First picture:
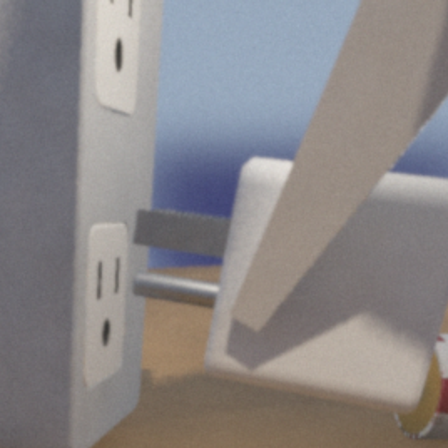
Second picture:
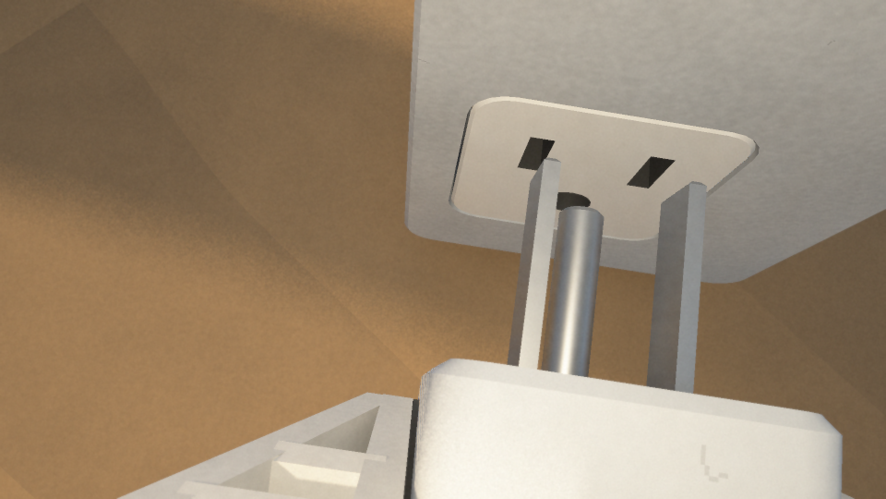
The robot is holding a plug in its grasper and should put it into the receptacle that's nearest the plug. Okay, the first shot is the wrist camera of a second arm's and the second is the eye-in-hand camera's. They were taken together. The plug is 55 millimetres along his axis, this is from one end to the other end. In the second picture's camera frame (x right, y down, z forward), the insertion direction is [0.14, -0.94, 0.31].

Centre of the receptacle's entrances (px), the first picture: [107, 303]
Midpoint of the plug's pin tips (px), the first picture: [138, 252]
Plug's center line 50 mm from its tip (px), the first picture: [410, 294]
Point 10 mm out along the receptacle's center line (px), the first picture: [155, 306]
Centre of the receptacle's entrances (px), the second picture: [579, 183]
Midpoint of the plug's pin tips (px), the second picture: [597, 196]
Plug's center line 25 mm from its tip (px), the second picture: [570, 459]
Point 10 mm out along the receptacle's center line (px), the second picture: [573, 264]
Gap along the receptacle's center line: 6.1 mm
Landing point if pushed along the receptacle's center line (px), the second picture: [601, 140]
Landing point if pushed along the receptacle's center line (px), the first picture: [109, 251]
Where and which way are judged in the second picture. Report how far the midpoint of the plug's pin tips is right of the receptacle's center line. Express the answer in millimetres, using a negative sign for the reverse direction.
+2.0
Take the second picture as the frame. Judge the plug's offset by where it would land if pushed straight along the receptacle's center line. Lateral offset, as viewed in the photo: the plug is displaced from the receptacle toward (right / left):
Right
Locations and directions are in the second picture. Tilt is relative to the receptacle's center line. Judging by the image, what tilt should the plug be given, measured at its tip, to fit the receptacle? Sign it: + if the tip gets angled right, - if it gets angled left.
-2°
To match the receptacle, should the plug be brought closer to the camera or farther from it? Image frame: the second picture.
Farther
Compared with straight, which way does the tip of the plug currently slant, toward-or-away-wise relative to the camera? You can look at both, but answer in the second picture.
Toward the camera
